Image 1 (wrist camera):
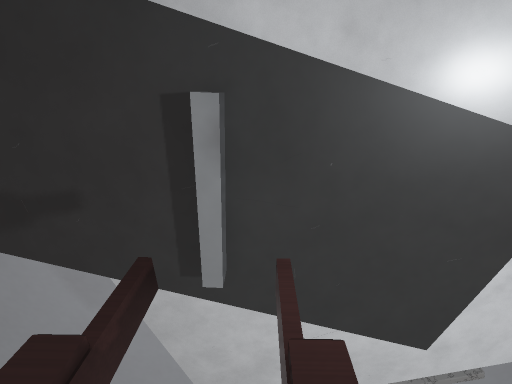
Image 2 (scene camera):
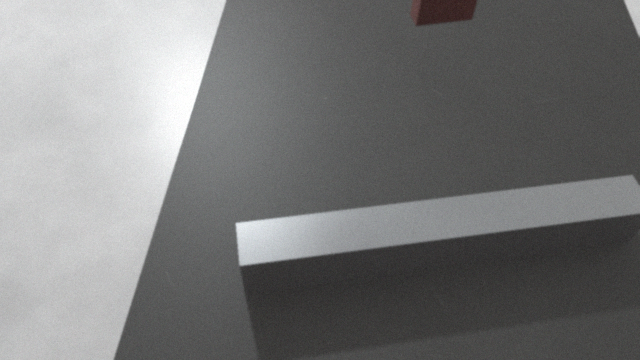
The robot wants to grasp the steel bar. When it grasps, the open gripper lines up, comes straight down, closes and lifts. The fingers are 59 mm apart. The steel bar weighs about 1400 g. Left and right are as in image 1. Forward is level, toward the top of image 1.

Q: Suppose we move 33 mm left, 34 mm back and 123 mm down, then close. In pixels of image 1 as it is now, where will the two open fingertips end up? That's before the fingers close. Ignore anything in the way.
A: (178, 212) and (236, 213)

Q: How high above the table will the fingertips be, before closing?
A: 38 mm

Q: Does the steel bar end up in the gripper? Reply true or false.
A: false
